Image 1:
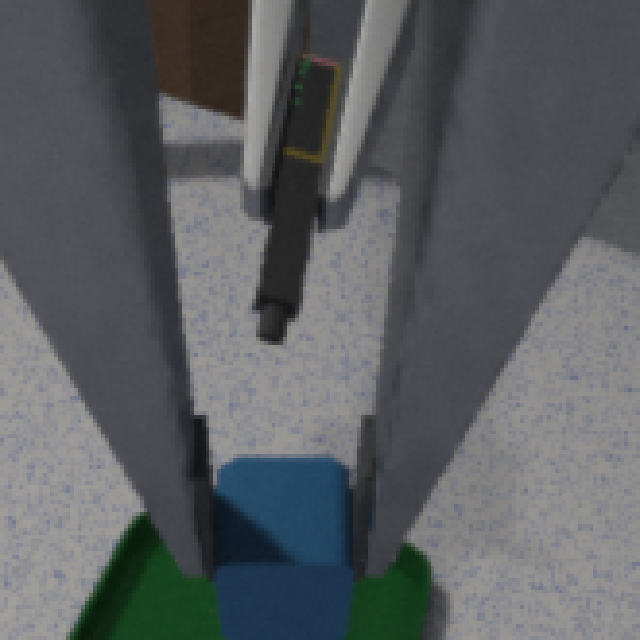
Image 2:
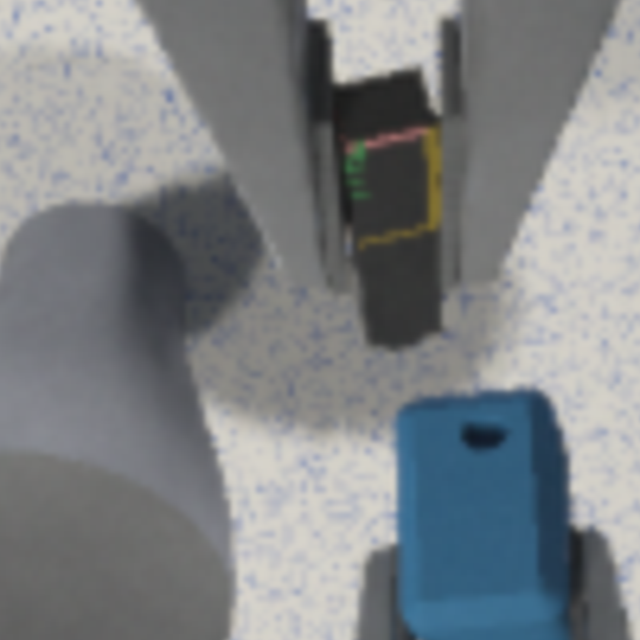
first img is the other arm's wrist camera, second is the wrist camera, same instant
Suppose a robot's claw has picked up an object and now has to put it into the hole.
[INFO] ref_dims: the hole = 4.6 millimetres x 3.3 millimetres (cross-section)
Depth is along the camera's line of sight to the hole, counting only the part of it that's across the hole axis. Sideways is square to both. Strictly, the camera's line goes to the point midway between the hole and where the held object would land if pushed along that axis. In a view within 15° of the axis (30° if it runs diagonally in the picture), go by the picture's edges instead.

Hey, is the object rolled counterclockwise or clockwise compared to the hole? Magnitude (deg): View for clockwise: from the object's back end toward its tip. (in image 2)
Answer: Hard to tell from this view: probably between 5° counterclockwise and 44° counterclockwise. A closer look or another angle would help.
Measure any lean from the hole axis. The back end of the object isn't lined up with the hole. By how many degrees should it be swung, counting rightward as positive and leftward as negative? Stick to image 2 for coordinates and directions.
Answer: -7°
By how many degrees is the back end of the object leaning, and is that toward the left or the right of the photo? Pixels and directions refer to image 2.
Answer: 7°, toward the right.
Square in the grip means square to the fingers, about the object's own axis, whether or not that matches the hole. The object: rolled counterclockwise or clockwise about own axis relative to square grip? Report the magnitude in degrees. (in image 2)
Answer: Unclear from this view: somewhere between 1° clockwise and 37° counterclockwise. I'd look again from closer, or from another side.
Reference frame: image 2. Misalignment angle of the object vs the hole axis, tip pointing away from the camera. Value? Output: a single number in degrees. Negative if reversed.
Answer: 8
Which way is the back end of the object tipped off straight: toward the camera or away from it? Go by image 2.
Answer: The back end is tipped toward the camera.
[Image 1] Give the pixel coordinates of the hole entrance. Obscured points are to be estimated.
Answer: x=293, y=519
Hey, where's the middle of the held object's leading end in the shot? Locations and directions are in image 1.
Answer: x=270, y=339
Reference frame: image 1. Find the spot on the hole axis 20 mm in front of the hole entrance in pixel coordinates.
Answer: x=293, y=392
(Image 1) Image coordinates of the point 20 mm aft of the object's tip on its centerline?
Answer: x=292, y=218
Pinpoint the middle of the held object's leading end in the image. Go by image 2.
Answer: x=401, y=334
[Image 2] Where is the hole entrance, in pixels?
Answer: x=484, y=433
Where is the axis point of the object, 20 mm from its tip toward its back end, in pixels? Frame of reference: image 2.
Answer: x=395, y=251
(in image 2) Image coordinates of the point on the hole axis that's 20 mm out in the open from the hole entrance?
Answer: x=452, y=356
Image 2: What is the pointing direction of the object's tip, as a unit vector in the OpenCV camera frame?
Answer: [-0.03, 0.25, 0.97]
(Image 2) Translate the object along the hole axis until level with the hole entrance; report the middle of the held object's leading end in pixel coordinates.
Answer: x=453, y=445
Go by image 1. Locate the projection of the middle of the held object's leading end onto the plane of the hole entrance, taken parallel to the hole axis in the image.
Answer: x=269, y=515
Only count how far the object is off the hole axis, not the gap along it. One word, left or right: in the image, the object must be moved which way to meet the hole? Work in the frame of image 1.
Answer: right
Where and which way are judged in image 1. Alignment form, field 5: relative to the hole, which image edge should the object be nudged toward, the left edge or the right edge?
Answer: Right edge
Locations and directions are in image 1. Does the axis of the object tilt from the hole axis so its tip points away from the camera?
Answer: yes
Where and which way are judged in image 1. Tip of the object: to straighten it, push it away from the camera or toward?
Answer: Toward
